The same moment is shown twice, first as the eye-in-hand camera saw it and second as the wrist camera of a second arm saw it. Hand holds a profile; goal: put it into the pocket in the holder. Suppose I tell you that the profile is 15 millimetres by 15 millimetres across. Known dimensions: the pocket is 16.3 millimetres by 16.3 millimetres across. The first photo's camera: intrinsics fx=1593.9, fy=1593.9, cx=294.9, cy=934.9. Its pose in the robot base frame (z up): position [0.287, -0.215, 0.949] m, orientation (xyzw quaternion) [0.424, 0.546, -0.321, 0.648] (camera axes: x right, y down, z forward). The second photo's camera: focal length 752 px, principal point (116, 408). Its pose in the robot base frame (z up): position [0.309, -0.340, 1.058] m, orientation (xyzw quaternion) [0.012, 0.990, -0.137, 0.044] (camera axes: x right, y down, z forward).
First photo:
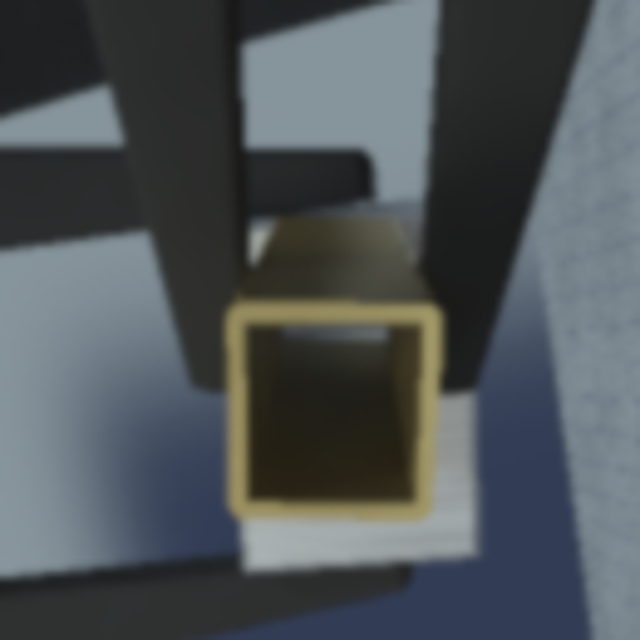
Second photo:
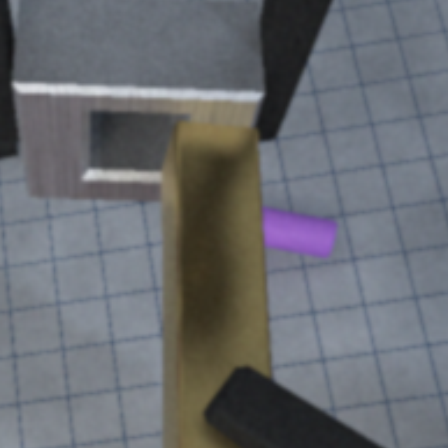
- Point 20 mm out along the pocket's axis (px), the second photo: (132, 243)
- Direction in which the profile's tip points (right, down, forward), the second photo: [0.02, -0.94, 0.34]
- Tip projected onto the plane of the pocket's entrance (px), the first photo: (335, 284)
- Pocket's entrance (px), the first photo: (341, 402)
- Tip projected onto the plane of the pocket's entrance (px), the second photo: (207, 151)
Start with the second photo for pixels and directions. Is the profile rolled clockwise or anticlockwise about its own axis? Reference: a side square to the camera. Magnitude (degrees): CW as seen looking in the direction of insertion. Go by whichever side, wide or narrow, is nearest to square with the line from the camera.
Clockwise, 14°
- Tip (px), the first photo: (335, 284)
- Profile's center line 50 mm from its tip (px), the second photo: (215, 408)
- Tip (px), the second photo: (208, 152)
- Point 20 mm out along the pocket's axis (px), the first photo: (341, 432)
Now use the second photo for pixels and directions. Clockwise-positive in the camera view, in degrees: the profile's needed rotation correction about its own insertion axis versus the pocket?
-5°
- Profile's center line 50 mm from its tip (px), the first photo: (334, 341)
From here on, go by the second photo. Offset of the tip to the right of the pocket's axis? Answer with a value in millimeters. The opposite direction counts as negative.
13.7
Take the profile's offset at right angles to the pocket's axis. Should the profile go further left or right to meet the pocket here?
left
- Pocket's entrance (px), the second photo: (133, 148)
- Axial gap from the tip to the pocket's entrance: 0.1 mm
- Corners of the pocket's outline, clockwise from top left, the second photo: (88, 115), (182, 119), (172, 178), (88, 175)
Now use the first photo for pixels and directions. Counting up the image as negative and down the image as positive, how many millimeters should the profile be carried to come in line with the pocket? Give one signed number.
+13.7 mm
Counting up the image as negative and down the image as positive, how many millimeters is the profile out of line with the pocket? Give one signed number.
-13.7 mm
